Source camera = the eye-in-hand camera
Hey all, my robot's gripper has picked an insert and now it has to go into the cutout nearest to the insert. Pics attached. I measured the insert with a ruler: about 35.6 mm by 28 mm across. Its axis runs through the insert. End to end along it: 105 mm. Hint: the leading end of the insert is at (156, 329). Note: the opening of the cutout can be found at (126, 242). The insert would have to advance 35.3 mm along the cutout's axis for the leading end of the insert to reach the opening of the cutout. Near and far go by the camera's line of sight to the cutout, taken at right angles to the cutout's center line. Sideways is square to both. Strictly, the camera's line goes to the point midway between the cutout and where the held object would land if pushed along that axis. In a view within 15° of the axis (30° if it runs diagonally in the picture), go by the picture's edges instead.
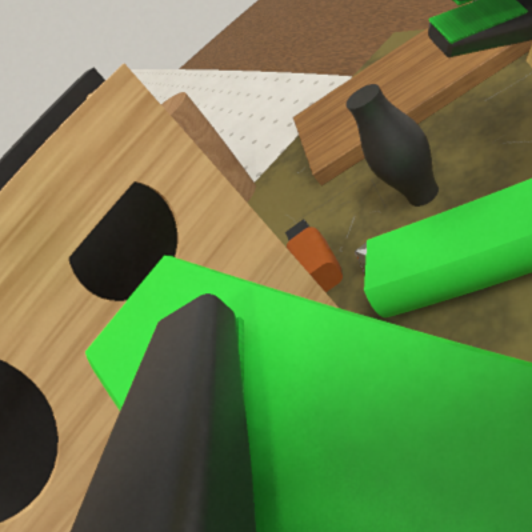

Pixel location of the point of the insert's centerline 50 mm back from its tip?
(255, 402)

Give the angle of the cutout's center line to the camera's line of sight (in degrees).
22°

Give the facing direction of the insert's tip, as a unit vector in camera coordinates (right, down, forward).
[-0.46, -0.03, 0.89]

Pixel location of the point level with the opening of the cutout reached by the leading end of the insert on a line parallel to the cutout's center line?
(106, 297)

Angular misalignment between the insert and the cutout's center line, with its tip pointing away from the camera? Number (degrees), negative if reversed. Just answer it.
7

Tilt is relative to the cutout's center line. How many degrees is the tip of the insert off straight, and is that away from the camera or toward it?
7°, away from the camera

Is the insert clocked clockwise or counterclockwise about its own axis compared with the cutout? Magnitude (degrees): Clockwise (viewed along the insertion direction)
0°
